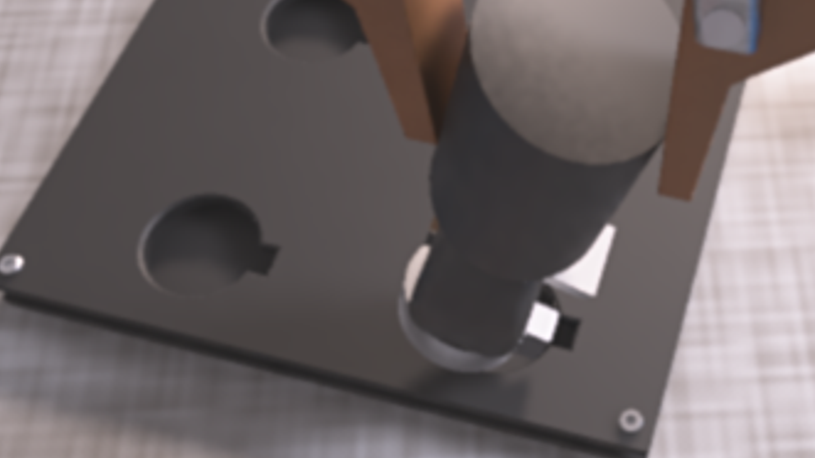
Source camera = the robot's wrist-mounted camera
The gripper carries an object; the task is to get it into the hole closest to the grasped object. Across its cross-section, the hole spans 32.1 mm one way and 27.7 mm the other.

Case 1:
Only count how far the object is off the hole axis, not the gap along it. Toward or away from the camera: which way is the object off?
Toward the camera
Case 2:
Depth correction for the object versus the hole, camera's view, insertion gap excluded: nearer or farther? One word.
farther
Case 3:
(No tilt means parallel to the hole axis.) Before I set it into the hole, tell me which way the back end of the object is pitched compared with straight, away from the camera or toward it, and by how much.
Toward the camera by 6.0°
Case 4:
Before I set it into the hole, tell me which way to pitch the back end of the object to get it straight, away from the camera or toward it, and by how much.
Away from the camera by 6.0°
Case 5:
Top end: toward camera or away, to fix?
away
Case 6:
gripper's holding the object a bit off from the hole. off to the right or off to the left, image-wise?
to the left
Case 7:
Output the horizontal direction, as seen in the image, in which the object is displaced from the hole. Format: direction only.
left
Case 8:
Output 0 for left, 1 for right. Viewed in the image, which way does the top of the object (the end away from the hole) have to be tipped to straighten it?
0
